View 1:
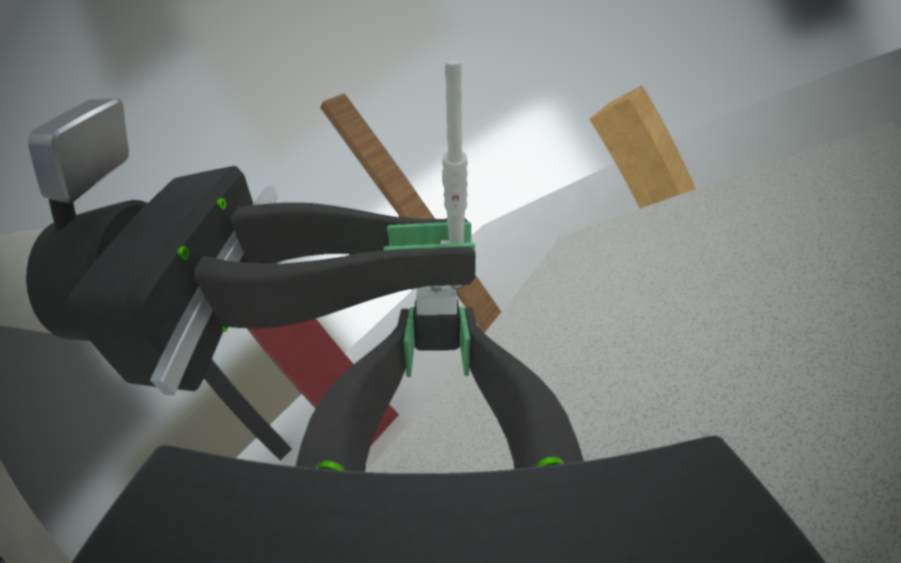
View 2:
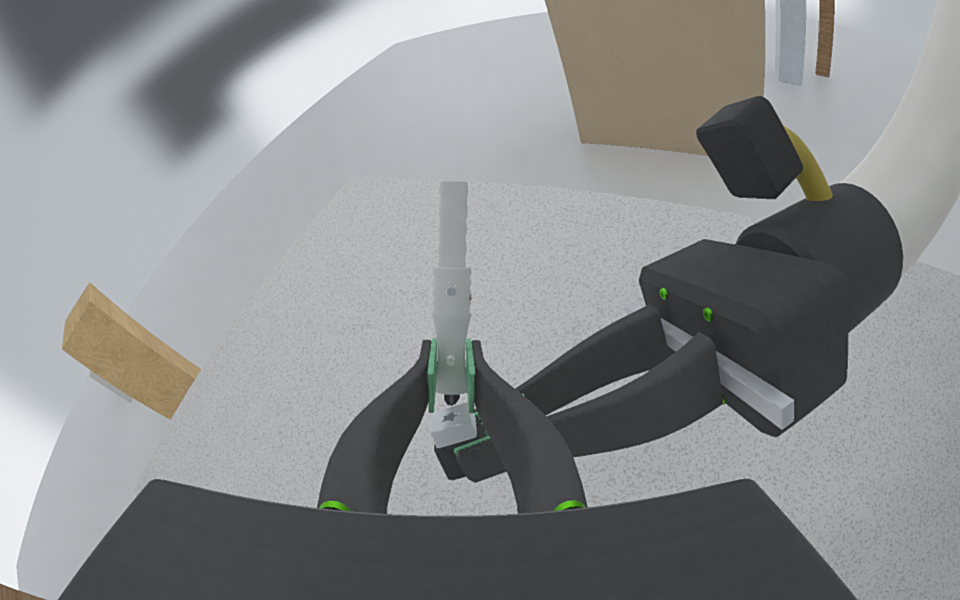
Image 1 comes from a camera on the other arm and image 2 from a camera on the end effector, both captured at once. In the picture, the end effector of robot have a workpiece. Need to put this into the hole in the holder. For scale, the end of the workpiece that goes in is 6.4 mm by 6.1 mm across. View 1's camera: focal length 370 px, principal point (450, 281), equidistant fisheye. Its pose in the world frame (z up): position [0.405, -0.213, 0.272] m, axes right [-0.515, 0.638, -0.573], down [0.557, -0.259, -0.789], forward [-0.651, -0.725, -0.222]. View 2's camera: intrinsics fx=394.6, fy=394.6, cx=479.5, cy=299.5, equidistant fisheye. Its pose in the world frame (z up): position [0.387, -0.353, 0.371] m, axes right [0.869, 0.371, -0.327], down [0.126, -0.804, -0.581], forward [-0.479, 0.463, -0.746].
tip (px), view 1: (456, 287)
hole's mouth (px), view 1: (436, 288)
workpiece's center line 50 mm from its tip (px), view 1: (455, 172)
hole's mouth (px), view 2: (449, 416)
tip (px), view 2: (451, 404)
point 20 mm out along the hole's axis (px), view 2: (431, 371)
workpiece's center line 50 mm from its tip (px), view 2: (451, 281)
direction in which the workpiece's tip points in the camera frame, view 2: [-0.03, 0.96, 0.27]
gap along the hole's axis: 1 mm
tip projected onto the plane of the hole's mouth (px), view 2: (451, 405)
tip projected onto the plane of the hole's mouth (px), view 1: (456, 289)
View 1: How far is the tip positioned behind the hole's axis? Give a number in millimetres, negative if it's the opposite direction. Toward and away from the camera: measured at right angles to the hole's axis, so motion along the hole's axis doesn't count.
-1
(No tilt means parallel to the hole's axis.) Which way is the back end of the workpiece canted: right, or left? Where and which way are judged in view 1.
It's canted left.
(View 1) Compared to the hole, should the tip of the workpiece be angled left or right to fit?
Left.
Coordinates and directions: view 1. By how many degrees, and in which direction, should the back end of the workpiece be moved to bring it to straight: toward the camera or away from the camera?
20°, away from the camera
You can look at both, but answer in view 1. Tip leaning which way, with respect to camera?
Away from the camera.
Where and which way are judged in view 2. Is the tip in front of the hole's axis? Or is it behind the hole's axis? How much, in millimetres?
behind, 8 mm
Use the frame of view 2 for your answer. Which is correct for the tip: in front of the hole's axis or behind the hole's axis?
behind
